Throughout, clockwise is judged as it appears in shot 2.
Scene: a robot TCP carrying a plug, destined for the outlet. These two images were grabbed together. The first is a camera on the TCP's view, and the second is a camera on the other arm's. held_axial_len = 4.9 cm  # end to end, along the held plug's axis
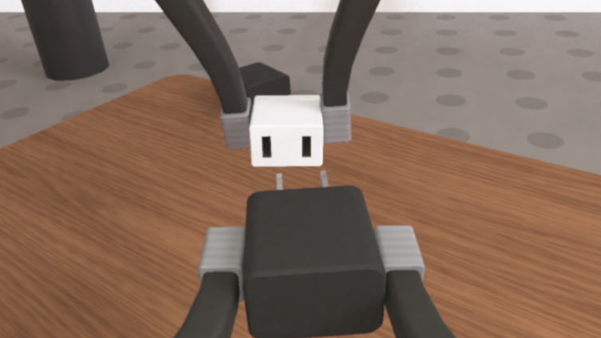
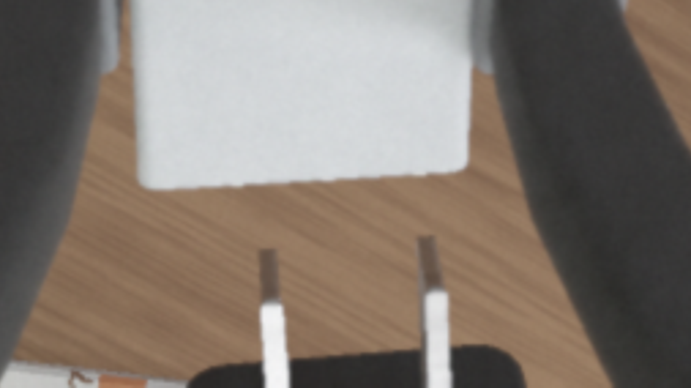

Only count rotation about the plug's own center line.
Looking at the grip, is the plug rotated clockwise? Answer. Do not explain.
yes
